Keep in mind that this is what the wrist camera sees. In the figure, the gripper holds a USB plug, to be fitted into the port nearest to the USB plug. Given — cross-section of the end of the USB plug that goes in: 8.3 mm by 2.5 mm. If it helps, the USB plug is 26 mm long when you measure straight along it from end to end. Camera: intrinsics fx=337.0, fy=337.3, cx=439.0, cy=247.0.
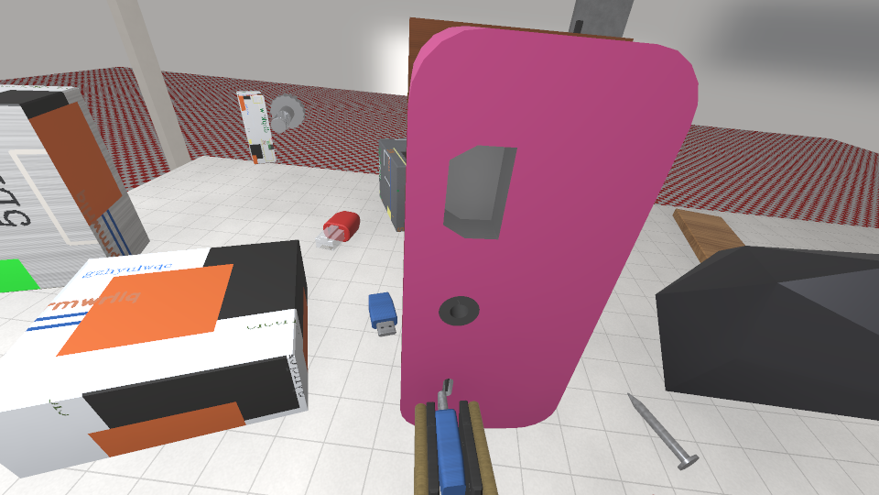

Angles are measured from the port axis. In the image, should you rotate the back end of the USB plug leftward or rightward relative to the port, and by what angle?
Leftward, 3.3°

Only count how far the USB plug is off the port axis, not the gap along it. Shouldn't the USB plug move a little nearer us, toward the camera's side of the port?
Yes

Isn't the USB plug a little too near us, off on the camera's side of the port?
No

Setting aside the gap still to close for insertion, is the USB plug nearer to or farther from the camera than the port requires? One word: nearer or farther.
farther

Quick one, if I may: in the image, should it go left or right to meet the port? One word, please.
right

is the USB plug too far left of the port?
yes

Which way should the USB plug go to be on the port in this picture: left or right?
right
